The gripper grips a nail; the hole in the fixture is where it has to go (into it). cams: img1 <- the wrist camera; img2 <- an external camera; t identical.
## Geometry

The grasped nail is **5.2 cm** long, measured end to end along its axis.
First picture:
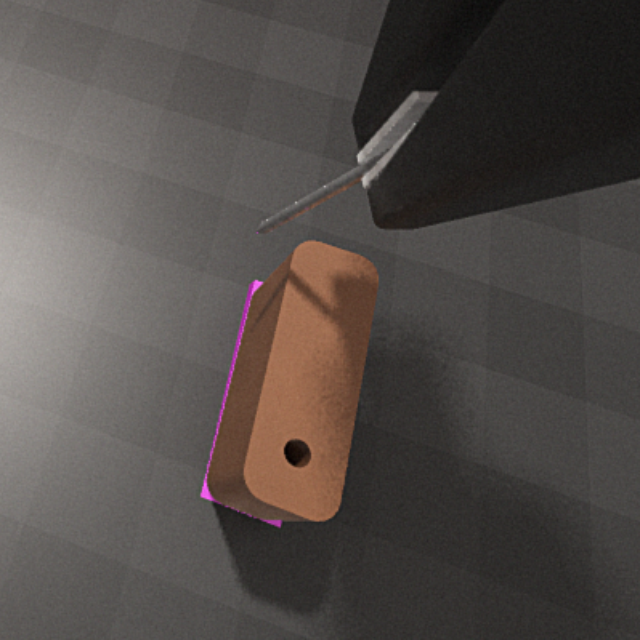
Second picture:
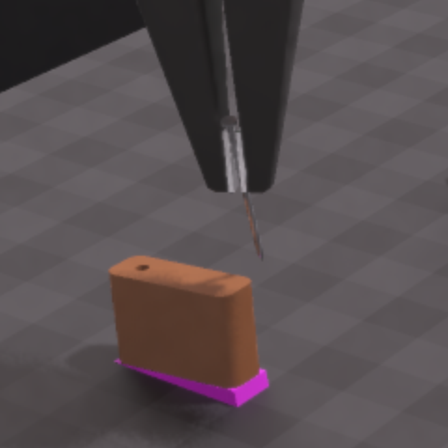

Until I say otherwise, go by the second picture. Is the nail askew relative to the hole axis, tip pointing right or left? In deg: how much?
right, 7 degrees
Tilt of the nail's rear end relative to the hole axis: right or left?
left
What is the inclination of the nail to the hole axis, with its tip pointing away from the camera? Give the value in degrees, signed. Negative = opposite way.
+17
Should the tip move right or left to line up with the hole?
left
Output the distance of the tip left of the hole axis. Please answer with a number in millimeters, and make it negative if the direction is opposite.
-36
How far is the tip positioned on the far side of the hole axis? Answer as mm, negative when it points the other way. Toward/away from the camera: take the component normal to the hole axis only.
-10
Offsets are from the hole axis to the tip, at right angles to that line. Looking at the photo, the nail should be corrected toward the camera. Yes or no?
No
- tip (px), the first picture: (256, 232)
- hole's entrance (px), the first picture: (297, 453)
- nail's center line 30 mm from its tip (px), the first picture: (371, 167)
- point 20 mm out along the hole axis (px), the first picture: (343, 442)
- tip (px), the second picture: (262, 260)
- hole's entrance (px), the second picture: (142, 267)
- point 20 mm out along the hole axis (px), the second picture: (134, 205)
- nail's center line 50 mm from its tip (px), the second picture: (229, 126)
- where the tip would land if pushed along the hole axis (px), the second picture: (262, 268)
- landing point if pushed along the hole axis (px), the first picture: (252, 236)
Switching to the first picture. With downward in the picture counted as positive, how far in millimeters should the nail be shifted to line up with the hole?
+37 mm
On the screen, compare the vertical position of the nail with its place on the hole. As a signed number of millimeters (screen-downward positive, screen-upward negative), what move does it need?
+37 mm
